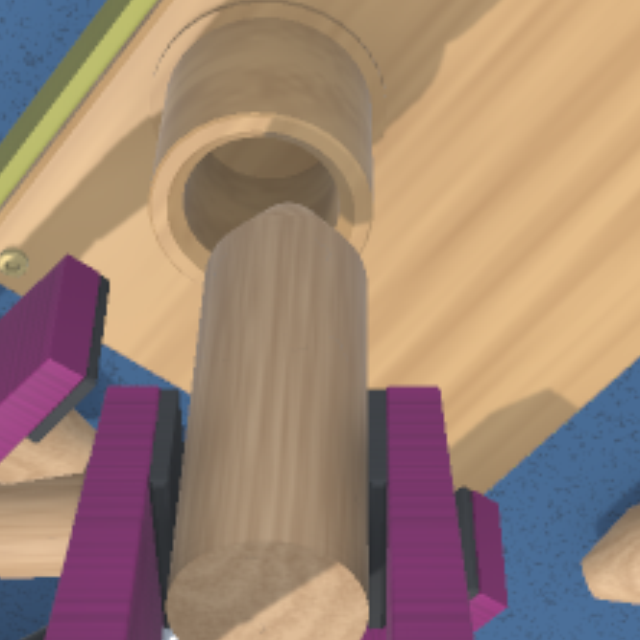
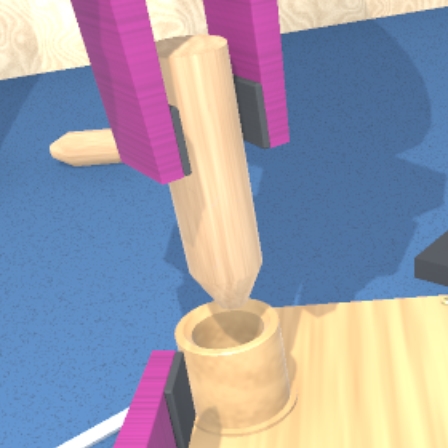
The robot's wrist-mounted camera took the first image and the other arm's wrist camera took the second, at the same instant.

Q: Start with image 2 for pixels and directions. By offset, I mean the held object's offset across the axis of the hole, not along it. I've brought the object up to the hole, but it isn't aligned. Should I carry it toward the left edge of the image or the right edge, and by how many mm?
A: The left edge, 2.8 mm
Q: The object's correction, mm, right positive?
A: -2.8 mm
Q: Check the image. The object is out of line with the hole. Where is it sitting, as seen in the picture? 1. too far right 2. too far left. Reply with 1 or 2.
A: 1
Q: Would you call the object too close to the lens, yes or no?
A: No
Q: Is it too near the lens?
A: No
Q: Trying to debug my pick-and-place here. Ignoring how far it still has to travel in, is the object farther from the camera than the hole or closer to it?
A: Farther
